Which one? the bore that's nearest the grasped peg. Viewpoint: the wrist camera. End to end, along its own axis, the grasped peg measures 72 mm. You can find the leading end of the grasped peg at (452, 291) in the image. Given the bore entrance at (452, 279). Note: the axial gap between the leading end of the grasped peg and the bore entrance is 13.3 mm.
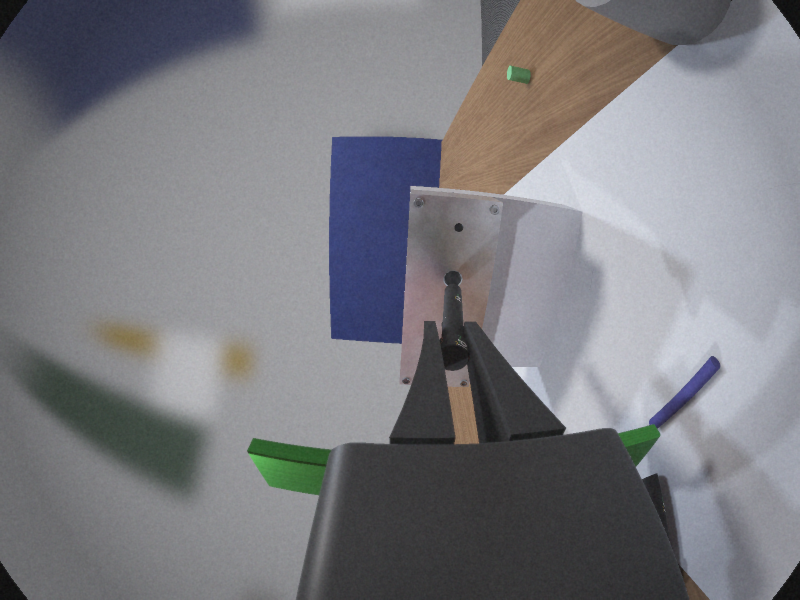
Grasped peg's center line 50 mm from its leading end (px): (452, 332)
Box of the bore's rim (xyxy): [444, 271, 461, 287]
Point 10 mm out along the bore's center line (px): (454, 285)
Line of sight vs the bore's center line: 23.6 deg
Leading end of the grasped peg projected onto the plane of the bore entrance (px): (450, 283)
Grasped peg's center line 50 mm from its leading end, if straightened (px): (464, 332)
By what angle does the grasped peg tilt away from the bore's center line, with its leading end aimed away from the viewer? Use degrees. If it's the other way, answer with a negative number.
2.5
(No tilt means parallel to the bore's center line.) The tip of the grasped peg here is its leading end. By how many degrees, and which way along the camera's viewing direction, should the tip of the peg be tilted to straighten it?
2.5° toward the camera
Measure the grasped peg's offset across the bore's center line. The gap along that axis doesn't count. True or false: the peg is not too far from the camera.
False
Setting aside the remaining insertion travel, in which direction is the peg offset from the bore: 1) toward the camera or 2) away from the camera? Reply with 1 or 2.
2
